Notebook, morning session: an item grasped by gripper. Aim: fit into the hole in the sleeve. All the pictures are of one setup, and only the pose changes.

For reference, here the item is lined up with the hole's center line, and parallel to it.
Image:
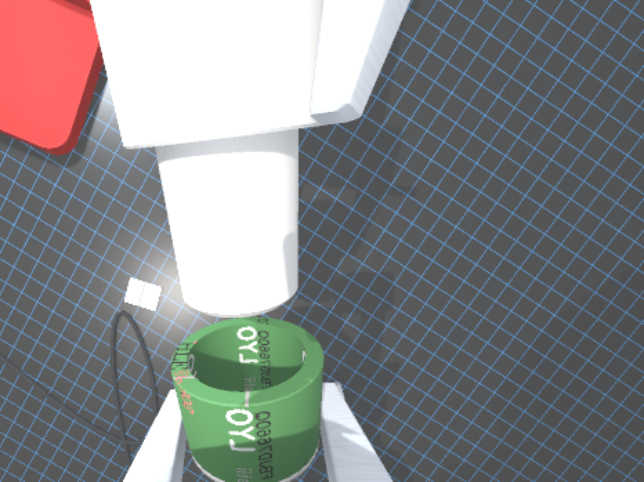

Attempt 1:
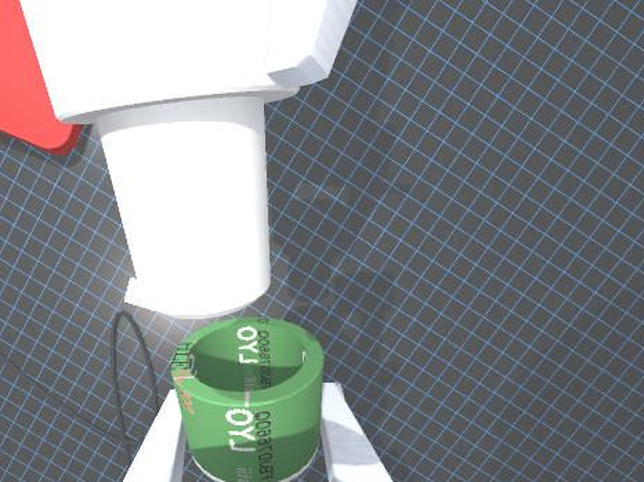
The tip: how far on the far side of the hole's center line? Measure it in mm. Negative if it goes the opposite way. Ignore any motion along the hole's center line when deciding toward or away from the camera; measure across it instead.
-7.8

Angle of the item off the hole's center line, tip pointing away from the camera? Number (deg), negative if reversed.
0
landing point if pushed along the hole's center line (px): (218, 372)

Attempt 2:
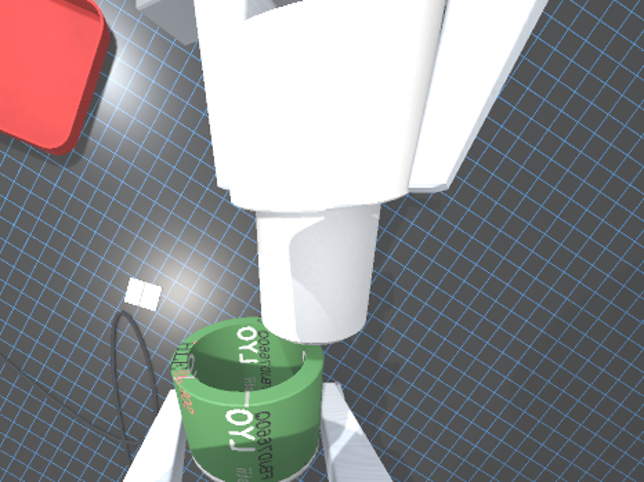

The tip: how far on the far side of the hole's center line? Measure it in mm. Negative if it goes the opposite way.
8.9

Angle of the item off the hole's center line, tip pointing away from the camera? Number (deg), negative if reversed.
0
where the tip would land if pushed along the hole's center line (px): (311, 334)

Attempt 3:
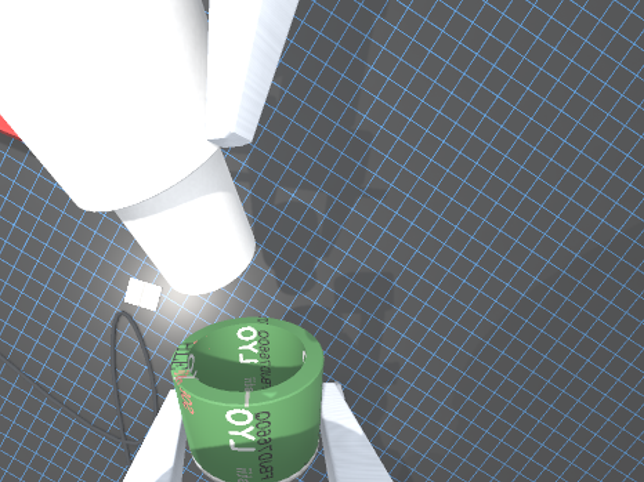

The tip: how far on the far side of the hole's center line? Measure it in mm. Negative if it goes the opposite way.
19.7

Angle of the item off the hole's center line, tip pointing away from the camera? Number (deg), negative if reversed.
23
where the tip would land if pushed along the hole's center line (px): (219, 322)

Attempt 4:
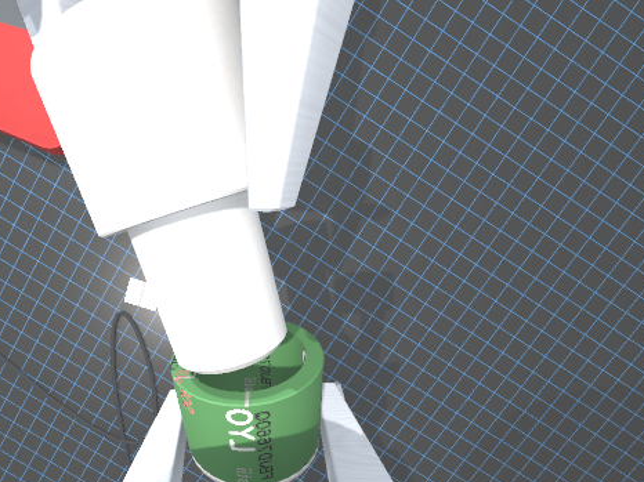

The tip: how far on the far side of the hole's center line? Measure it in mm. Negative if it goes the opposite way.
-6.6

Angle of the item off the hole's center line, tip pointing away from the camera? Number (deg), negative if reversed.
-10
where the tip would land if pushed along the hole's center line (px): (235, 367)

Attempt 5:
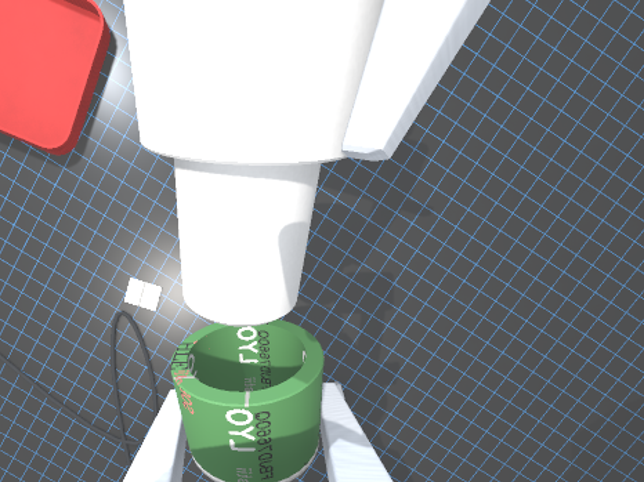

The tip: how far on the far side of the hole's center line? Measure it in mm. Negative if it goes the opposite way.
0.2

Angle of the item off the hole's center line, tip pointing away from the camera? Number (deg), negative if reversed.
7
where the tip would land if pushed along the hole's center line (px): (244, 352)

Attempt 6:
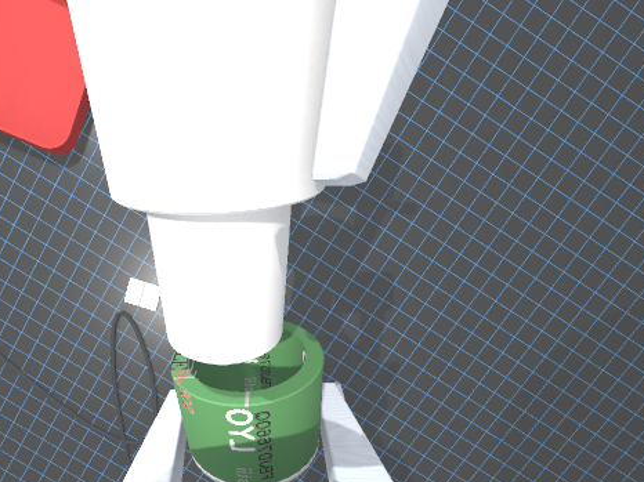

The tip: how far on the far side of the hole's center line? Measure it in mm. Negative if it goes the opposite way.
-5.2

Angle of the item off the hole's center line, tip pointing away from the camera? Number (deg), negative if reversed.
4
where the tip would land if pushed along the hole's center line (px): (229, 365)

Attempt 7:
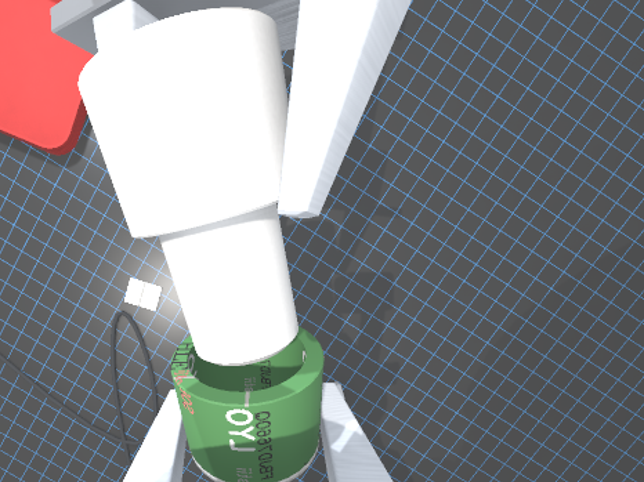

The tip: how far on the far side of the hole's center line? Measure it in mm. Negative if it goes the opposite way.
0.3

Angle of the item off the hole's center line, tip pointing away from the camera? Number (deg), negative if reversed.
-7
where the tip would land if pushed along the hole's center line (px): (248, 351)
